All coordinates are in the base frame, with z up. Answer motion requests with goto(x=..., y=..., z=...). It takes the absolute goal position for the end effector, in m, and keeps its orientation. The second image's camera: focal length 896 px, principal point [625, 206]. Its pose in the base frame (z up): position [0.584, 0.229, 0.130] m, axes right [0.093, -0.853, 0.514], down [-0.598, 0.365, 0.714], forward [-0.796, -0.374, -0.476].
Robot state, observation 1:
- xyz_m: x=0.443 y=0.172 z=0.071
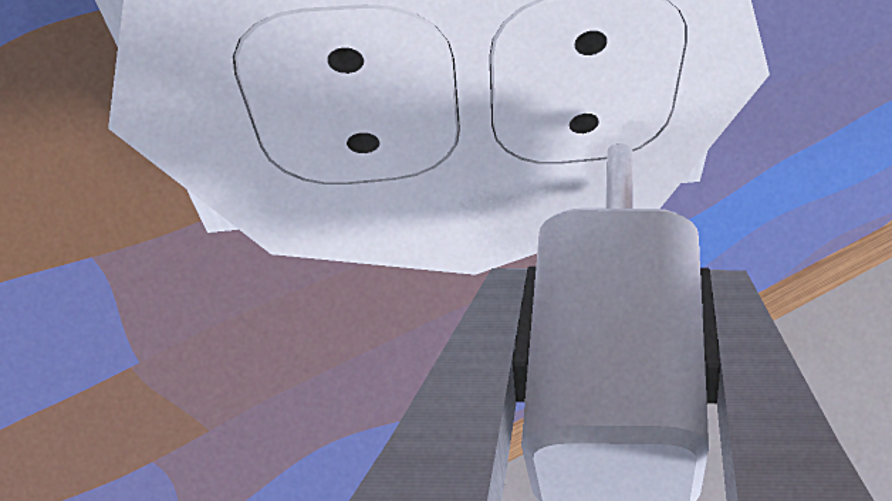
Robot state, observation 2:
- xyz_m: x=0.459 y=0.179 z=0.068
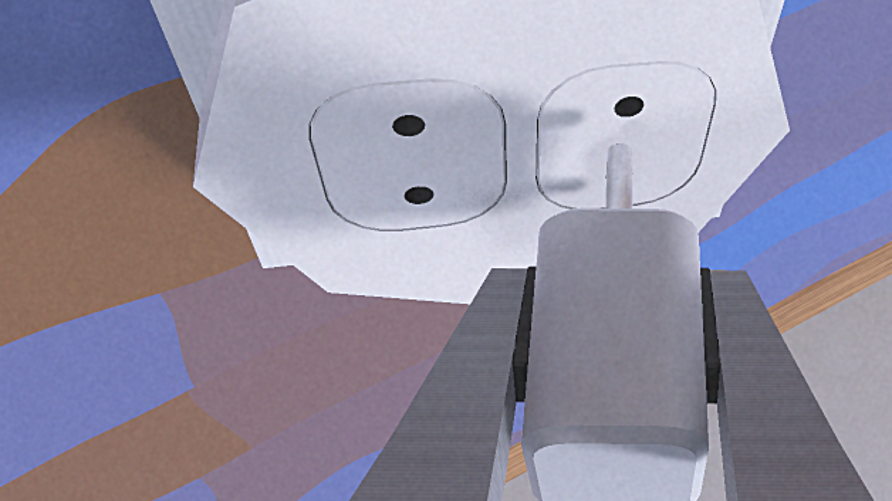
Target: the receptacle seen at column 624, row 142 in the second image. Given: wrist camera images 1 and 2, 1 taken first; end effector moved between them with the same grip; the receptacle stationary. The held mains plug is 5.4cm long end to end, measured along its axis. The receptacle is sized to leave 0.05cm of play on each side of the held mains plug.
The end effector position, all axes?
x=0.459 y=0.179 z=0.068

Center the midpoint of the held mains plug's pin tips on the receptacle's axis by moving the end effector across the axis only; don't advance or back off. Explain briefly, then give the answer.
Now at x=0.459 y=0.179 z=0.068
Move by x=0.002 y=-0.002 z=0.001
x: 0.459 + 0.002 = 0.461
y: 0.179 - 0.002 = 0.177
z: 0.068 + 0.001 = 0.069
So: goto(x=0.461, y=0.177, z=0.069)

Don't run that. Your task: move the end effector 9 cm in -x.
goto(x=0.369, y=0.179, z=0.068)

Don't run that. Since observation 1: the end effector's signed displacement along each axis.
x=0.016 y=0.007 z=-0.003
